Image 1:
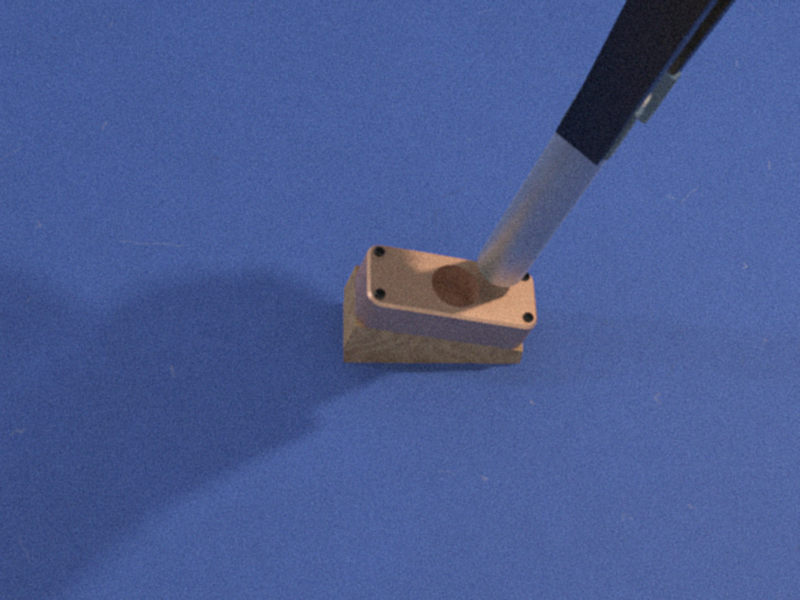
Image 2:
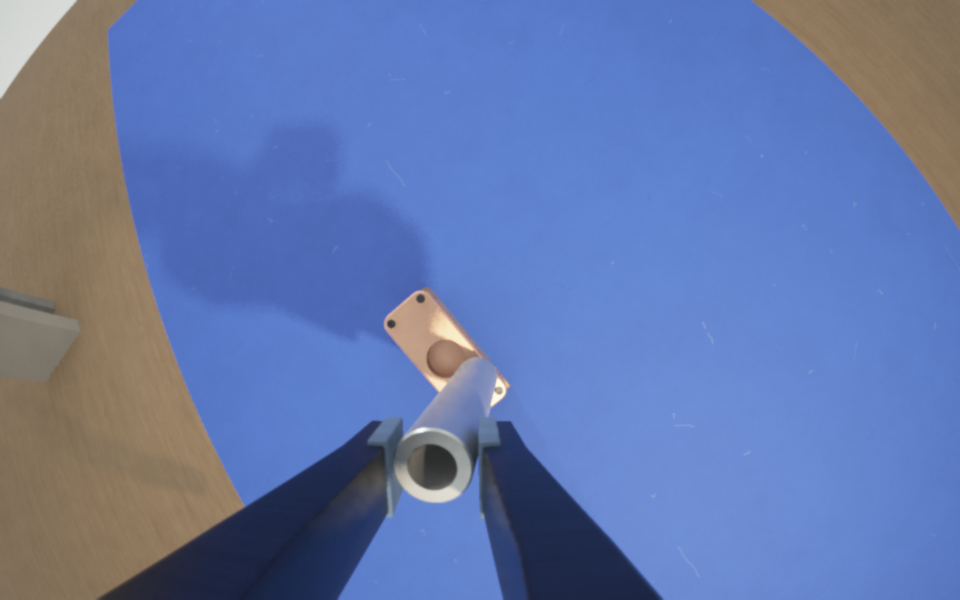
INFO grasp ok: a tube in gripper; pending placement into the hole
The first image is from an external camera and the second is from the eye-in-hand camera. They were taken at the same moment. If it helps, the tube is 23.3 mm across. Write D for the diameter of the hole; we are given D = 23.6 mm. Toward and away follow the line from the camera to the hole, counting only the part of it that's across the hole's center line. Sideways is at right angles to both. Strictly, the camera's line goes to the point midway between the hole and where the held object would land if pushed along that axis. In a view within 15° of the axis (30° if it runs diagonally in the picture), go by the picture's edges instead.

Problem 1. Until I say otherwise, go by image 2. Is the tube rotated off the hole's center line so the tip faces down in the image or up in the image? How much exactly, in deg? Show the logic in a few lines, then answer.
Tip at (477, 377)
50 mm back along its center line: (467, 396)
If it were straight, that would be at (477, 394)
The difference has a component of 2.0 px down in the image
At about 2.08 px/mm, that's 2.0 / 2.08 = 1.0 mm
Its rear end leans asin(1.0 / 50) = 1° that way, so its tip points up in the image
Final answer: 1° up

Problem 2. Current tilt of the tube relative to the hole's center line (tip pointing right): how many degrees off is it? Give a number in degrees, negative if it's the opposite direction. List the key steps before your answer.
Tip at (477, 377)
50 mm back along its center line: (467, 396)
If it were straight, that would be at (477, 394)
The difference has a component of 10.3 px left
At about 2.15 px/mm, that's 10.3 / 2.15 = 4.8 mm
Its rear end leans asin(4.8 / 50) = 6° that way, so its tip points right
Final answer: 6

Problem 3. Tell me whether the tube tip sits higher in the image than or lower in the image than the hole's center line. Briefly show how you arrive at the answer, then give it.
Tip at (477, 377), hole at (445, 358)
Gap along the axis ≈ 10.6 mm
Pushed straight in, it lands at (477, 374)
Its miss has a component of 15.2 px down in the image
Scale that way ≈ 1.65 px/mm
Offset = 15.2 / 1.65 = 9.2 mm
Final answer: Lower

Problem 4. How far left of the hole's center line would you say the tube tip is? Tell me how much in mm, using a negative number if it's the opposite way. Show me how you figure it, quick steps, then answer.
Tip at (477, 377), hole at (445, 358)
Gap along the axis ≈ 10.6 mm
Pushed straight in, it lands at (477, 374)
Its miss has a component of 31.2 px right
Scale that way ≈ 1.67 px/mm
Offset = 31.2 / 1.67 = 18.7 mm
Final answer: -18.7
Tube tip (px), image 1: (501, 265)
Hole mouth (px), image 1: (455, 285)
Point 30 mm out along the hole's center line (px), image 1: (478, 249)
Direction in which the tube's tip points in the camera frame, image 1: [-0.26, 0.46, 0.85]
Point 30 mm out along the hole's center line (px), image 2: (442, 366)
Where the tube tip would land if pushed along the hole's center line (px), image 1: (492, 277)

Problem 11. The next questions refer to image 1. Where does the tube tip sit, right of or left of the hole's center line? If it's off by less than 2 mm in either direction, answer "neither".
Right

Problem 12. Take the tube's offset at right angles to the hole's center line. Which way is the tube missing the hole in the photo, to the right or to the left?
It's missing it to the right.

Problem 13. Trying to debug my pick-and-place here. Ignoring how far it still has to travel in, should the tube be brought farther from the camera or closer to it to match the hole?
Closer

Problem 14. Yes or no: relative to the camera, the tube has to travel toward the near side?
Yes
